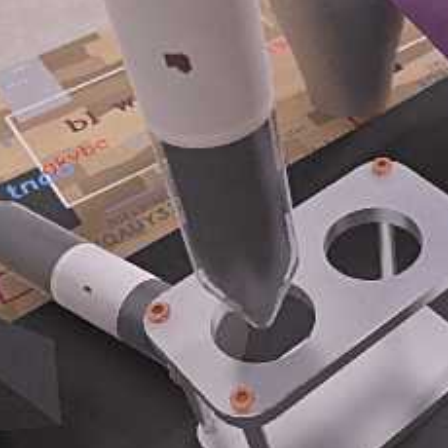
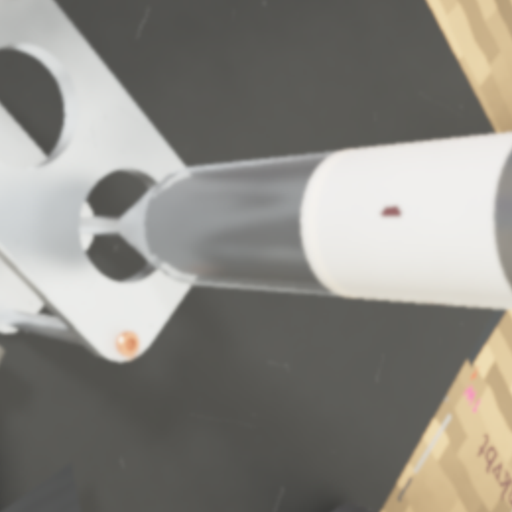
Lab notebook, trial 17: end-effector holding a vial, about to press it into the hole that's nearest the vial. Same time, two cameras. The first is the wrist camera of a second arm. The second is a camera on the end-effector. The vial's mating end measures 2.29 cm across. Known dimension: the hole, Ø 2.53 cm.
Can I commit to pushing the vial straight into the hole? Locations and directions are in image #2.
Yes. It's lined up and straight, so push it straight in.
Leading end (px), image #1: (261, 319)
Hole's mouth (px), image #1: (262, 319)
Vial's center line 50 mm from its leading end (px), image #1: (220, 150)
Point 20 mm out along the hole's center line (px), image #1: (246, 262)
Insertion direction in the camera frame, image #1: [0.06, 0.59, 0.81]
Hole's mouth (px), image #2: (128, 225)
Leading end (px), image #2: (129, 226)
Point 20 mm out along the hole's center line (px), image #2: (188, 226)
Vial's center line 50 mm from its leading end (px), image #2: (304, 224)
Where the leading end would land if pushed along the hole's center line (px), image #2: (129, 226)
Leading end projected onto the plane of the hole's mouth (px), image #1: (262, 319)

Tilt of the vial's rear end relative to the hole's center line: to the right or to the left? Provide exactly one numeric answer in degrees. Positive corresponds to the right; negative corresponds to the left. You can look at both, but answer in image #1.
1
